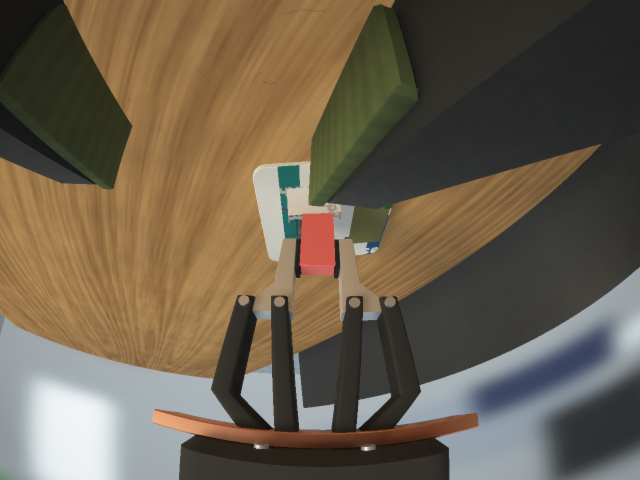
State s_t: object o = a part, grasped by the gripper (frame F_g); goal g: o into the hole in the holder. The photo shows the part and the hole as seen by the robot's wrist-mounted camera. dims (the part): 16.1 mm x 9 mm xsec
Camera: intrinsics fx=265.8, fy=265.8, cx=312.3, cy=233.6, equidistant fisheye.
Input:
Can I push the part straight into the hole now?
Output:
Not yet. Swing the part's back end 7° to the right, pivoting on its tip. Shift the part 0.0024 m to the left and 0.0152 m further from the camera. Then push it straight in.
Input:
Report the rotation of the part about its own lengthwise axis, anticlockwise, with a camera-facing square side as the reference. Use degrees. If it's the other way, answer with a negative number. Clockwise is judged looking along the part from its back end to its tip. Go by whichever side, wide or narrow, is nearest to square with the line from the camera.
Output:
0
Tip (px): [317, 218]
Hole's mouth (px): [314, 226]
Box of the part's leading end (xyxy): [303, 213, 332, 223]
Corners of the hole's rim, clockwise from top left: [297, 220], [332, 218], [330, 232], [298, 235]
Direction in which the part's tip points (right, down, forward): [0.02, -0.78, 0.62]
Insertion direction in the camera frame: [-0.10, -0.78, 0.62]
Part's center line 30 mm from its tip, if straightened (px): [324, 266]
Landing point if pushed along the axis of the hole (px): [316, 209]
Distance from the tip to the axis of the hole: 0.0154 m
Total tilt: 7°
